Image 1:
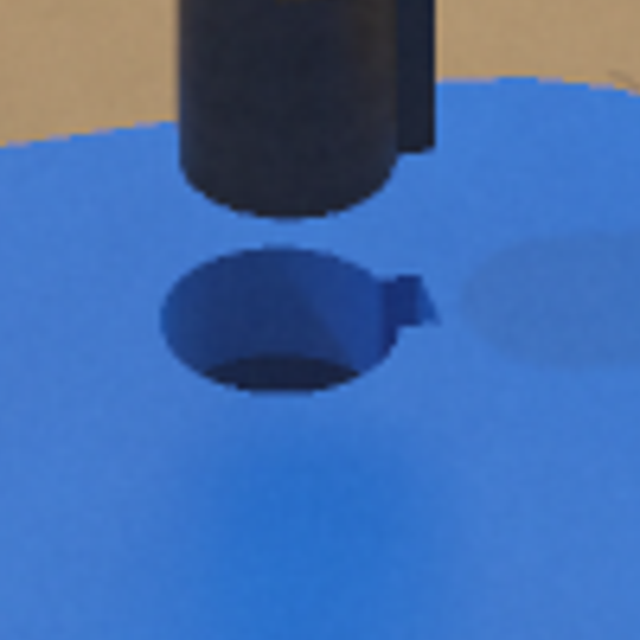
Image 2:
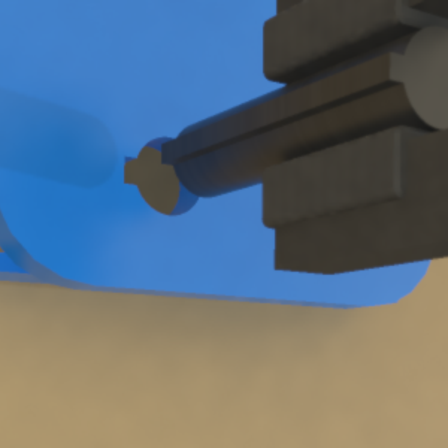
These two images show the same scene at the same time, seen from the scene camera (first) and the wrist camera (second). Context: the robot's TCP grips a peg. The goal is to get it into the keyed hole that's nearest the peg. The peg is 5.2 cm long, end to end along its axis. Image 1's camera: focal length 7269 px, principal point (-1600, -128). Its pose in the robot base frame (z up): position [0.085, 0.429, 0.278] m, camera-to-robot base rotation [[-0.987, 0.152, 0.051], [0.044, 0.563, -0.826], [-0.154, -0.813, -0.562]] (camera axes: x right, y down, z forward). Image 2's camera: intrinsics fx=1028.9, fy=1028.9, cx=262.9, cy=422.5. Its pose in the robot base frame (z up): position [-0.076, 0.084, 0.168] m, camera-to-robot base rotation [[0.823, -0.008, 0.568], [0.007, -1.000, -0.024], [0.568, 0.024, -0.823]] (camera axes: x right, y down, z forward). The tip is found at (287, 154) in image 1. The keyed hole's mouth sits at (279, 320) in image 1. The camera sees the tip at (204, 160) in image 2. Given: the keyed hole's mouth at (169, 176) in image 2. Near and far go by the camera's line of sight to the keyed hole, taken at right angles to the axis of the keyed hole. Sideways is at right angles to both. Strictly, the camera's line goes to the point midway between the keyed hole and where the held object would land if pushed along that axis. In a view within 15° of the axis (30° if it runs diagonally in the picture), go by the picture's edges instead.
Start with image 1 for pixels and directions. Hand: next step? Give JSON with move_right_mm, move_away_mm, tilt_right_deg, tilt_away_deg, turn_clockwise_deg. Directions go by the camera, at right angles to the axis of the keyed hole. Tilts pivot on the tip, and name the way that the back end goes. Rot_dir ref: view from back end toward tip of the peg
{"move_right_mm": -0.5, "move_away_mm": 0.3, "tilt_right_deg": 0, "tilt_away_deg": 0, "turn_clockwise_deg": 0}
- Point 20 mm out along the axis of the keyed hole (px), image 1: (276, 26)
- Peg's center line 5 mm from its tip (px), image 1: (286, 80)
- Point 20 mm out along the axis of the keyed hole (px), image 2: (236, 153)
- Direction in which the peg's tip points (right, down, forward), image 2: [-0.56, -0.03, 0.83]
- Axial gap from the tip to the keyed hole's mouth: 11.6 mm
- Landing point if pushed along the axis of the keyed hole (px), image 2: (167, 173)
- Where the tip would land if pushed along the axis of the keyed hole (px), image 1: (288, 323)
